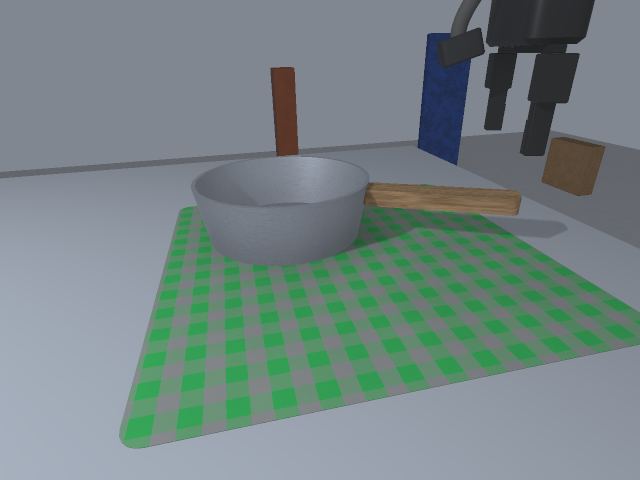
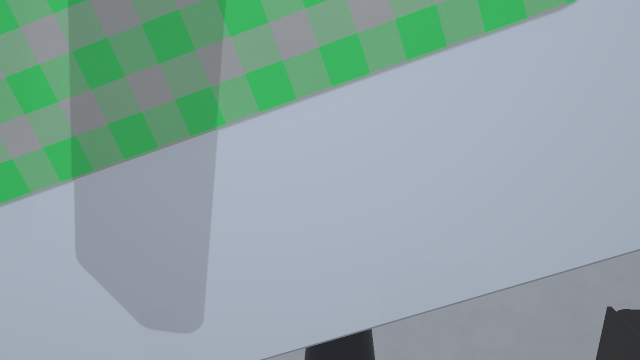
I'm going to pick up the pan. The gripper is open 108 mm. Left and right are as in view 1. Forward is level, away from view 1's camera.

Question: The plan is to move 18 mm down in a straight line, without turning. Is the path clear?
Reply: Yes.
